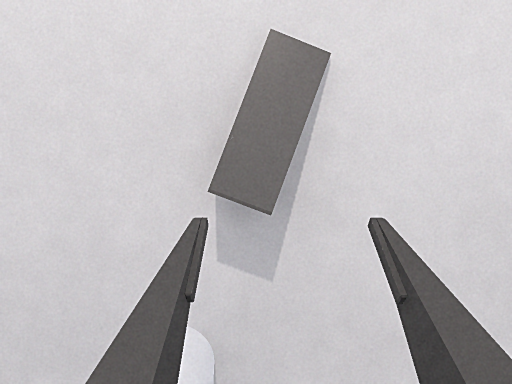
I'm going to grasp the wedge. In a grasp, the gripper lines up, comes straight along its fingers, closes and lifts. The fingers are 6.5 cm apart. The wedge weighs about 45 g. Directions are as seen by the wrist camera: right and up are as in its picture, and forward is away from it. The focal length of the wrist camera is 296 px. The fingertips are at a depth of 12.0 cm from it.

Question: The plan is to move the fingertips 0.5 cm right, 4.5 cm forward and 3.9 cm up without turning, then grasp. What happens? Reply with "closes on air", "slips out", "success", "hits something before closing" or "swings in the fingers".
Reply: hits something before closing
